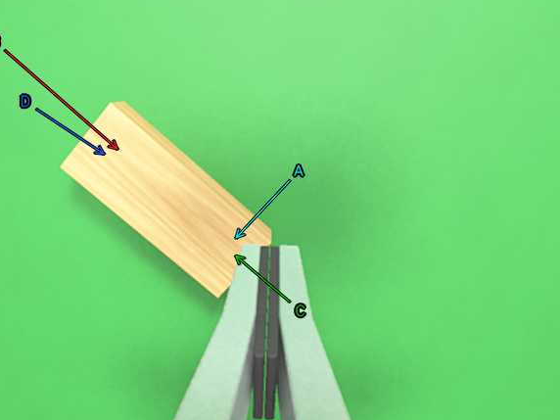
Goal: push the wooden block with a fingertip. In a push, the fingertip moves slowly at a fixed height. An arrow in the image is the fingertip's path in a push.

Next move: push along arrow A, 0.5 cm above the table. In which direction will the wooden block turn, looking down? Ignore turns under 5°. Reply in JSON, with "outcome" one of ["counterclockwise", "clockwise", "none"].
{"outcome": "clockwise"}
